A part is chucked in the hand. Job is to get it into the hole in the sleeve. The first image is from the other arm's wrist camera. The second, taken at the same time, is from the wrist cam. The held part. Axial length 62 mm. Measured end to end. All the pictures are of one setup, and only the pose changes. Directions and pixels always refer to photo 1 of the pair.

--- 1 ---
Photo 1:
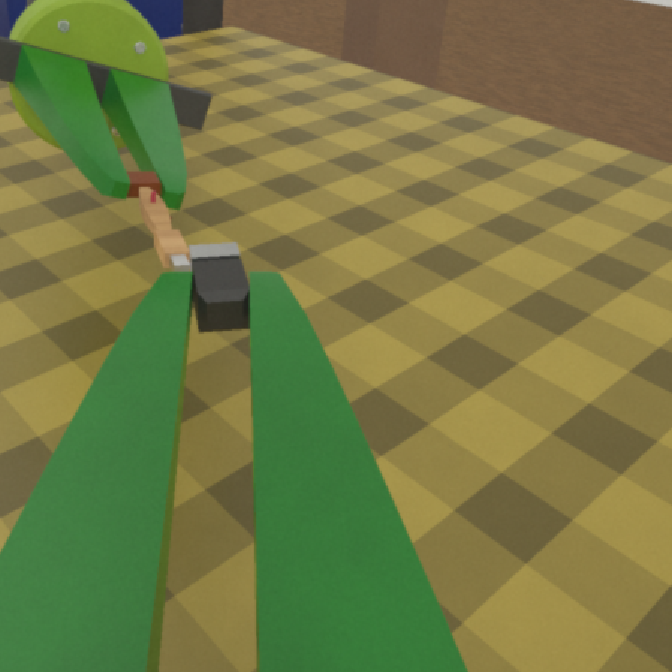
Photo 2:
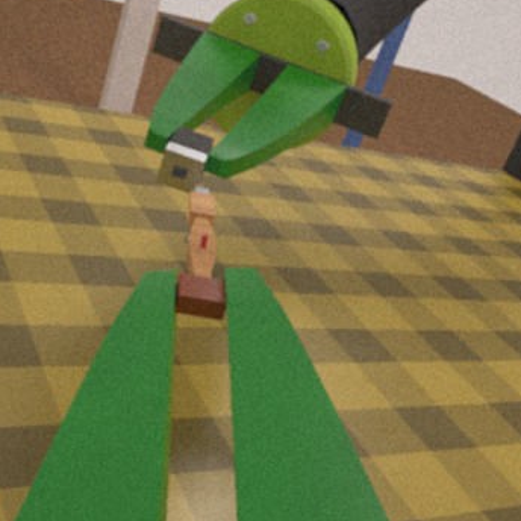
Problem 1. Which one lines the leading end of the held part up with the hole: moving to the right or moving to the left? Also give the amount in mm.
Right, 8.0 mm
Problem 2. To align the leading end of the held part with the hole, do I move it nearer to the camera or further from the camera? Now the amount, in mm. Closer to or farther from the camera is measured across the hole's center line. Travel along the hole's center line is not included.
Nearer, 1.6 mm
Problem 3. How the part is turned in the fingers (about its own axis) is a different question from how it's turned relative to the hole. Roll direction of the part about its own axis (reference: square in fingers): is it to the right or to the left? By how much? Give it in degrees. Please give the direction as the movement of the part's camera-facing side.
Left, 14°
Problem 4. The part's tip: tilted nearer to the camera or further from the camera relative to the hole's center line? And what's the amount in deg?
Further, 1°
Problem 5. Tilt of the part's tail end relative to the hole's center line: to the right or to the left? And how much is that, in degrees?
Left, 8°
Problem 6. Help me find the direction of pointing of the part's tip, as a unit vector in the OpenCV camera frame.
[0.29, 0.48, -0.83]

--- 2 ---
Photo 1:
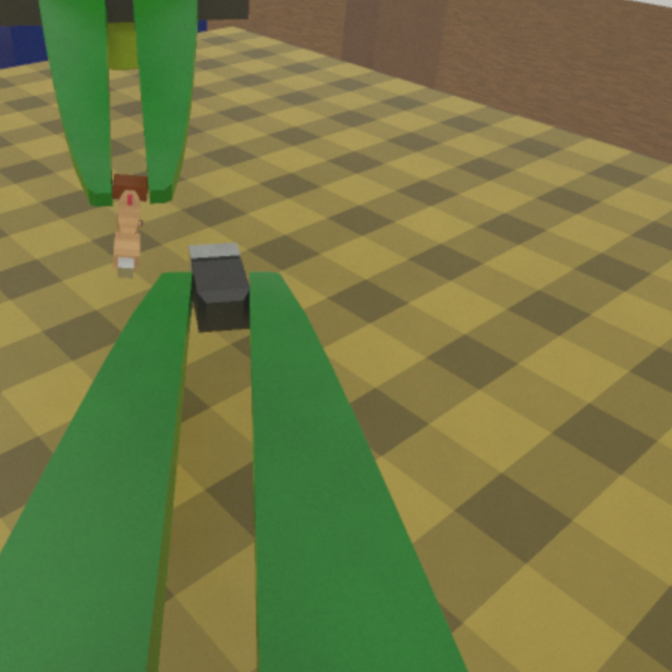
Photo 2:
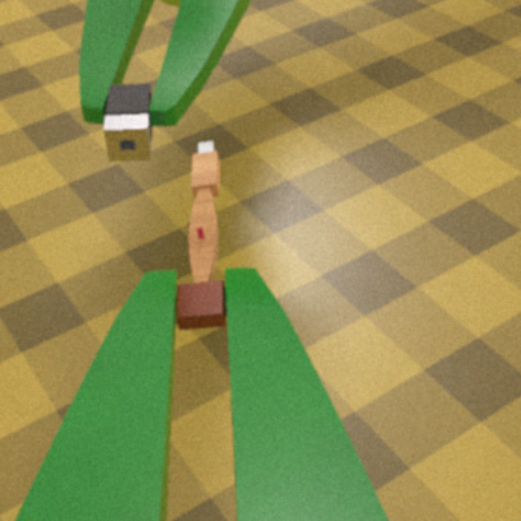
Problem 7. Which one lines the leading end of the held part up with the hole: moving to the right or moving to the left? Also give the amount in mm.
Right, 21.7 mm
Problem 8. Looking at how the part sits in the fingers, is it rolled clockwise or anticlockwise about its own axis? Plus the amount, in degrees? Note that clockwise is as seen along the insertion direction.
Anticlockwise, 8°
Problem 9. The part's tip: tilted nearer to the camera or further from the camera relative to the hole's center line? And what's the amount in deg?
Nearer, 2°
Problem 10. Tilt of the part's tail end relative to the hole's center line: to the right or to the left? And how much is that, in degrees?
Right, 2°
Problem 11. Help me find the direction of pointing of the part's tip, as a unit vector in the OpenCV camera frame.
[0.10, 0.47, -0.88]

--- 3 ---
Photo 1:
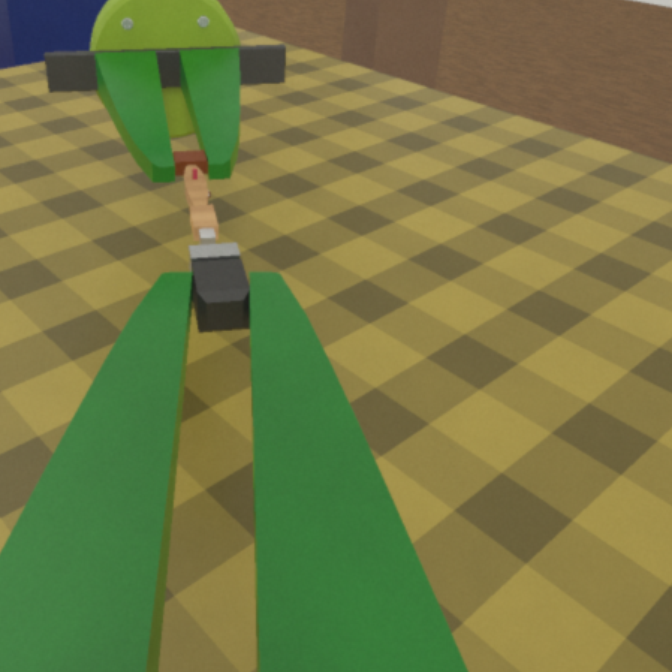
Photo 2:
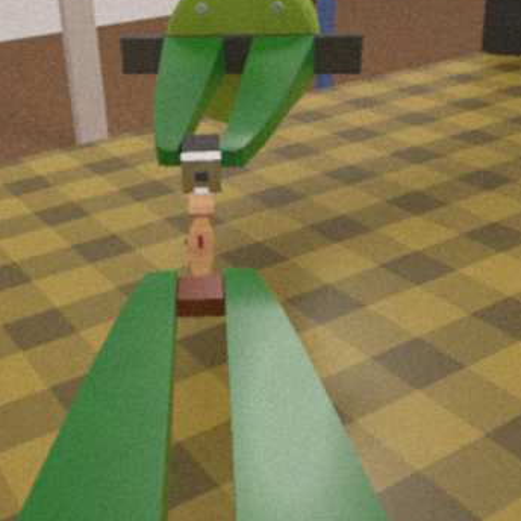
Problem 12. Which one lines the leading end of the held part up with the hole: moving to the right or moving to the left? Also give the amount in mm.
0.0 mm
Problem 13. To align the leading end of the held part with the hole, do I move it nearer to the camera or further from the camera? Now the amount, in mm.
0.0 mm
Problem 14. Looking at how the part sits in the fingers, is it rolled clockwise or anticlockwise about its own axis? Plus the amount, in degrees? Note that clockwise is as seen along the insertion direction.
0°
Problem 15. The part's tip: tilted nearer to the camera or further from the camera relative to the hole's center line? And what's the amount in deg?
0°
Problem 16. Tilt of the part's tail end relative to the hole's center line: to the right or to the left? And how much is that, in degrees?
0°
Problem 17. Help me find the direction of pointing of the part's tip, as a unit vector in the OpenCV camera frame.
[0.14, 0.49, -0.86]
